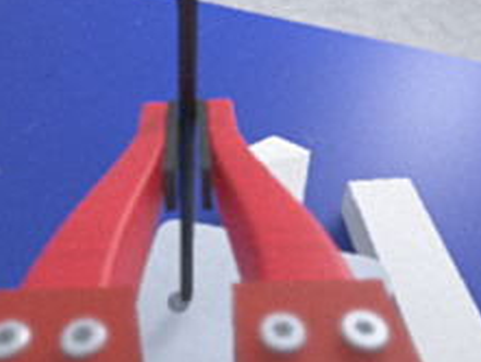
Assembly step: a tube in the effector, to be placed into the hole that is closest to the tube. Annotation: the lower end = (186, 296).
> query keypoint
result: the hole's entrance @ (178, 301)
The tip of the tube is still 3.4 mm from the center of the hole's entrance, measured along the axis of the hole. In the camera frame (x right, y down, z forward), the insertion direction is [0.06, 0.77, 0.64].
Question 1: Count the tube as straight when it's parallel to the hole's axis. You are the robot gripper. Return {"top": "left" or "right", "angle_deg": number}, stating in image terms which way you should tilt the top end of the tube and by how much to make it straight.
{"top": "left", "angle_deg": 2}
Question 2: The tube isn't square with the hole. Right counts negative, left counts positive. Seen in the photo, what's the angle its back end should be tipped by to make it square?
2°
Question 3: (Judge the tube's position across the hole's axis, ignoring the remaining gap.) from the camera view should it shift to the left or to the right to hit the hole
to the left
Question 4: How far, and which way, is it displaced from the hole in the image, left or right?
3 mm right
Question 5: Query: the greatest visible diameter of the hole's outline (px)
23 px
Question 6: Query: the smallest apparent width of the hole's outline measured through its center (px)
22 px
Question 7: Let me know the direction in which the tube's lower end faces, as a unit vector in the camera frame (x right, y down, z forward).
[0.02, 0.78, 0.63]
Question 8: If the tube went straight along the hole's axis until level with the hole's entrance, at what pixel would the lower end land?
(186, 301)
